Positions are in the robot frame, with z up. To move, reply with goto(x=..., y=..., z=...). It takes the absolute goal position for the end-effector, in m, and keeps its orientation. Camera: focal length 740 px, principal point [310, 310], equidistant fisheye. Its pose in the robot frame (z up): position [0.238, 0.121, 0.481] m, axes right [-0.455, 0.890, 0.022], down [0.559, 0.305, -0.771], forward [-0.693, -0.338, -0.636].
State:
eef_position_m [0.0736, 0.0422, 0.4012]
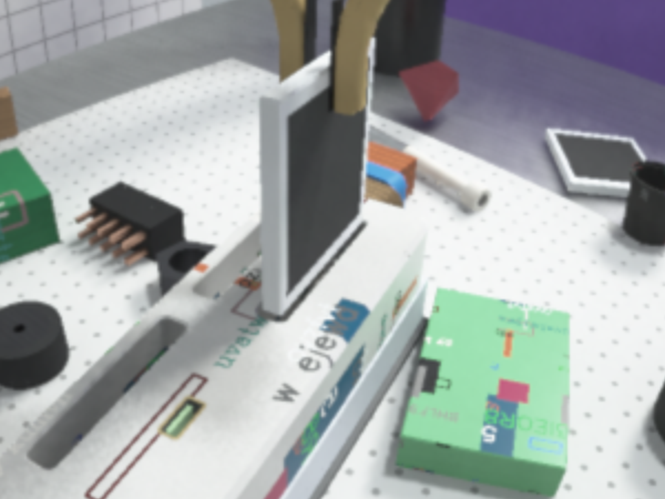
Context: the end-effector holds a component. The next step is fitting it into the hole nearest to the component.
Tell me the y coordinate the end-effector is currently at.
0.0422

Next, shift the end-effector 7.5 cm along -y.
goto(x=0.0736, y=-0.0328, z=0.4012)
